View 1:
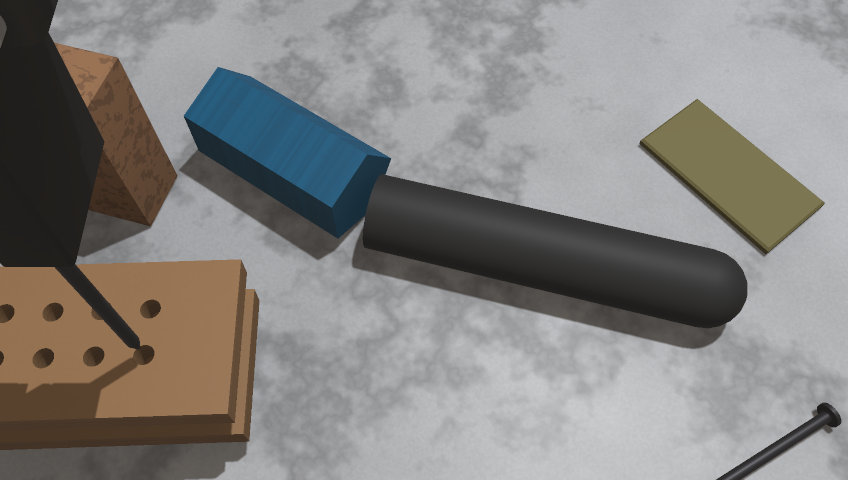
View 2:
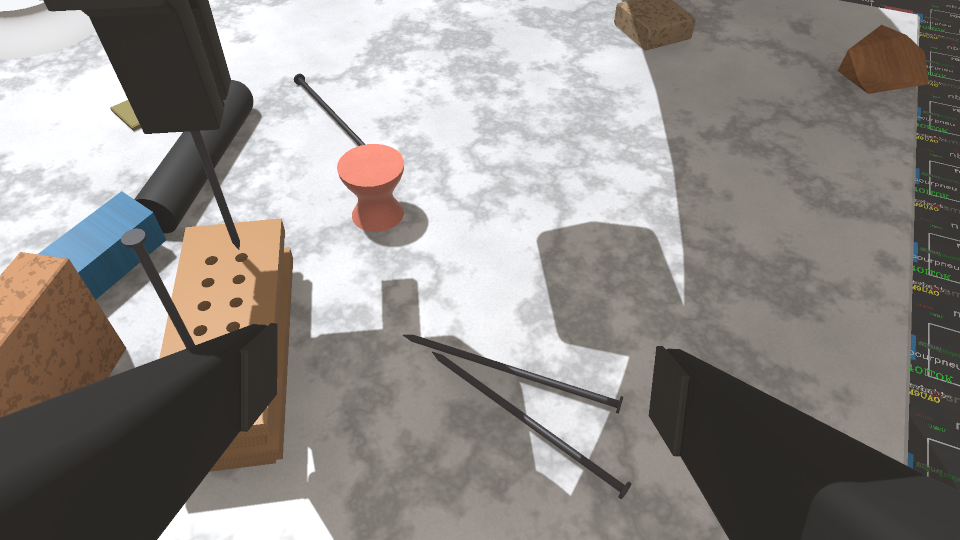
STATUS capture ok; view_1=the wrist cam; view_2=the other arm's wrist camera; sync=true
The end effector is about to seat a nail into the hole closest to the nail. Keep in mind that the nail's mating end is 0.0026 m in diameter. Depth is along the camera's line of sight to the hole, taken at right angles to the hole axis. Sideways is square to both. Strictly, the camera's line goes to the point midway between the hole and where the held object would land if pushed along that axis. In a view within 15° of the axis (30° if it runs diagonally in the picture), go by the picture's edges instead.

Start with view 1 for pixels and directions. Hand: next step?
It's lined up and straight, so guide it straight in.
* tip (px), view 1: (139, 348)
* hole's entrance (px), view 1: (143, 354)
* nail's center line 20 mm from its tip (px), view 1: (103, 308)
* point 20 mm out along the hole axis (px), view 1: (108, 316)
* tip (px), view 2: (239, 249)
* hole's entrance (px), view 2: (241, 257)
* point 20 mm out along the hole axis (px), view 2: (225, 215)
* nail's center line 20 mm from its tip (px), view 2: (223, 206)
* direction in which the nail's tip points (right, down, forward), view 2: [0.00, 0.67, 0.74]
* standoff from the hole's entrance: 3.7 mm
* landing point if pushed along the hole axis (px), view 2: (241, 257)
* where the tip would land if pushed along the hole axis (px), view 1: (145, 355)
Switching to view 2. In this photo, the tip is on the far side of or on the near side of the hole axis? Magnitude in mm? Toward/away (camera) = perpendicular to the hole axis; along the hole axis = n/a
0.2 mm to the far side
